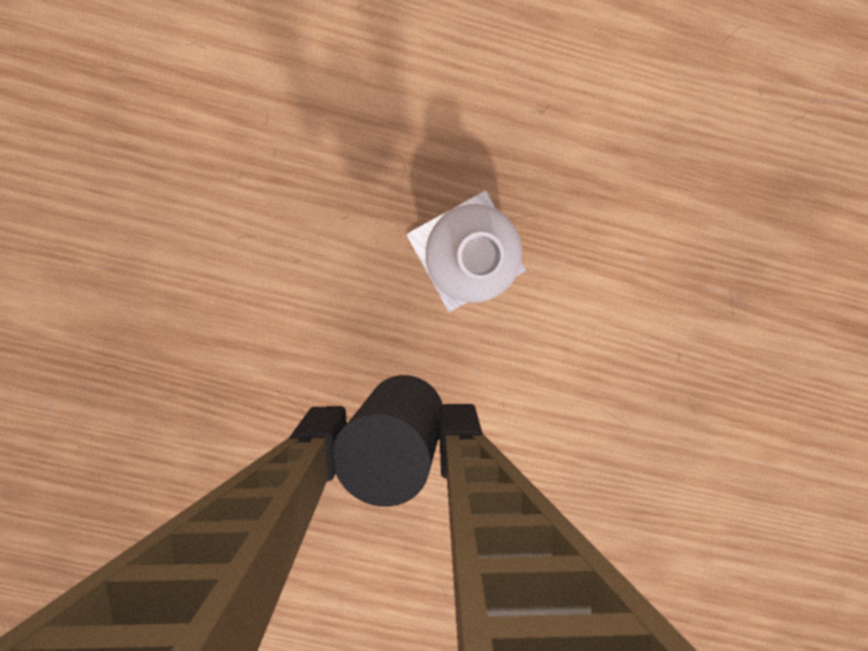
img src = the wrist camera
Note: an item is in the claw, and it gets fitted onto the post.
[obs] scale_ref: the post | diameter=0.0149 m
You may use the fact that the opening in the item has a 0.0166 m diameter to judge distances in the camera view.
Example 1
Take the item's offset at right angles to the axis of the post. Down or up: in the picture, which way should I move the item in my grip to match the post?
up
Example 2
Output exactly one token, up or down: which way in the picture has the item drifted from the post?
down
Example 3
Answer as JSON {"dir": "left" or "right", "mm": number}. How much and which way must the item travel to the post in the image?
{"dir": "right", "mm": 22}
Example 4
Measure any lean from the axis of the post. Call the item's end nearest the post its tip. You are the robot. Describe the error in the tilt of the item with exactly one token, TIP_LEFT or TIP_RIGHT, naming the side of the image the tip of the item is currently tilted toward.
TIP_RIGHT
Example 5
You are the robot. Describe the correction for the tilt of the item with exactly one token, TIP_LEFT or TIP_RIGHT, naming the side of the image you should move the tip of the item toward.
TIP_LEFT
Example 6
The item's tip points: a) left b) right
b
